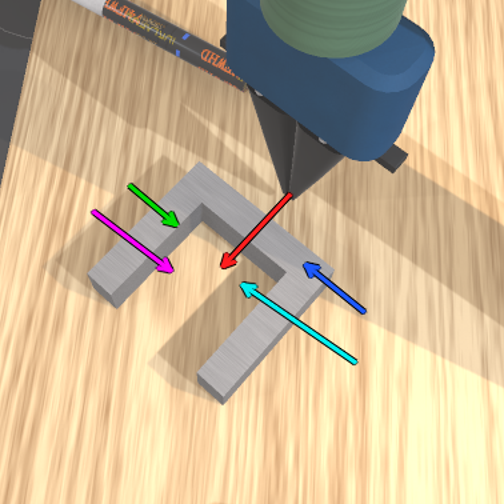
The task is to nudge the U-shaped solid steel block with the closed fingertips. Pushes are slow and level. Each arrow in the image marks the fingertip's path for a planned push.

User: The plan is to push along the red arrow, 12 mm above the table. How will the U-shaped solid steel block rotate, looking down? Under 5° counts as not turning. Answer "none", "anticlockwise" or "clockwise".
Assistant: none
